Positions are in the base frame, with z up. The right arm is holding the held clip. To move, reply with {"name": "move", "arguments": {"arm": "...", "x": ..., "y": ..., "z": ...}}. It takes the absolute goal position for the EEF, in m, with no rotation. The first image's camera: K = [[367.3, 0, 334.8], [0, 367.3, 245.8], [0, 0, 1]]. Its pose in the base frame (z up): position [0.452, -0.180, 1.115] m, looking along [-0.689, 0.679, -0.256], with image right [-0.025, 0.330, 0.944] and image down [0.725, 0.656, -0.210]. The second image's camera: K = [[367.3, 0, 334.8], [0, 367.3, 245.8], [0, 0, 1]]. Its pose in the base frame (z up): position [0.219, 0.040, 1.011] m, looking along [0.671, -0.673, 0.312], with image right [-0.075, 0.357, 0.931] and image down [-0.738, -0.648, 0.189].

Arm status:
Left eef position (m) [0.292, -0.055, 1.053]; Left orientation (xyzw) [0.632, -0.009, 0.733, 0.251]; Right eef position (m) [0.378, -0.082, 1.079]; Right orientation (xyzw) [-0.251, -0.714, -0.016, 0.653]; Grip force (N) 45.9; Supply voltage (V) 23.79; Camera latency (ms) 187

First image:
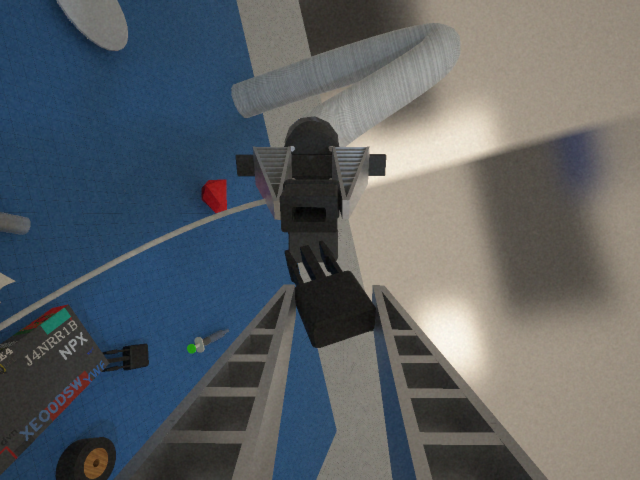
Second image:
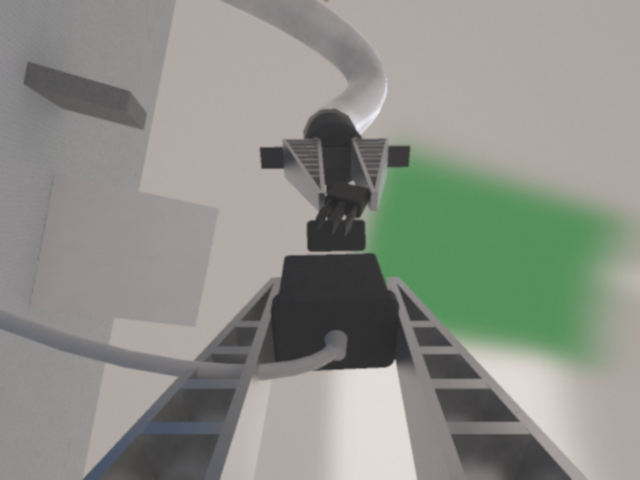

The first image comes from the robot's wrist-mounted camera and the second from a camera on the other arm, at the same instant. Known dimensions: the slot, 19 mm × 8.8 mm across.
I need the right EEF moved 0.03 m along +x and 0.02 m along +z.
{"name": "move", "arguments": {"arm": "right", "x": 0.408, "y": -0.082, "z": 1.099}}
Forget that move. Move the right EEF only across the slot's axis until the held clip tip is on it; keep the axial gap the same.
{"name": "move", "arguments": {"arm": "right", "x": 0.380, "y": -0.079, "z": 1.075}}
